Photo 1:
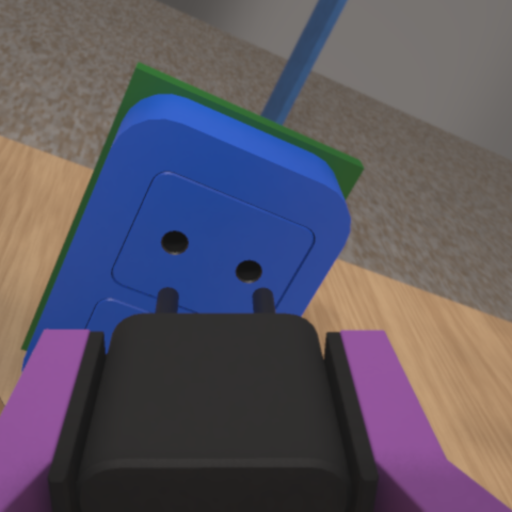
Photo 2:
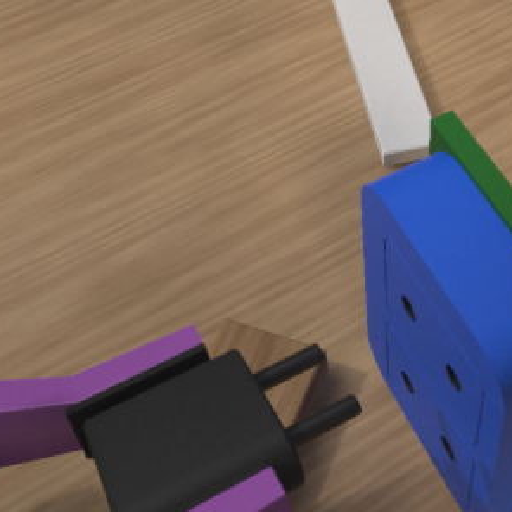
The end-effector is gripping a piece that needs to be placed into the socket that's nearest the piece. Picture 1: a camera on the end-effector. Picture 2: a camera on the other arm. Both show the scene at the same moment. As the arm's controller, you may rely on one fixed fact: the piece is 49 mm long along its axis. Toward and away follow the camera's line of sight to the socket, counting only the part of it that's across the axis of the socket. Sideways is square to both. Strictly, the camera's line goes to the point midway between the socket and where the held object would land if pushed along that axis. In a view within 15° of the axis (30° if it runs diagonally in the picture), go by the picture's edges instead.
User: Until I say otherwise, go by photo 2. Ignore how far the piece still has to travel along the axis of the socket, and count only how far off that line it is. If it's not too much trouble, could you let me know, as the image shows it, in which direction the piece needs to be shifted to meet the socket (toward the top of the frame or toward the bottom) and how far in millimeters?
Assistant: Toward the bottom of the frame, 2.4 mm
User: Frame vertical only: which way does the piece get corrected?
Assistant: Toward the bottom
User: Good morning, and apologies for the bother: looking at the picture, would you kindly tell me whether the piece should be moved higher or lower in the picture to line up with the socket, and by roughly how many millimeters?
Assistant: Lower, by 2.4 mm
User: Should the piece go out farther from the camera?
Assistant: Yes
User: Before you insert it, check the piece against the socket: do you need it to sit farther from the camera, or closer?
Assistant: Farther
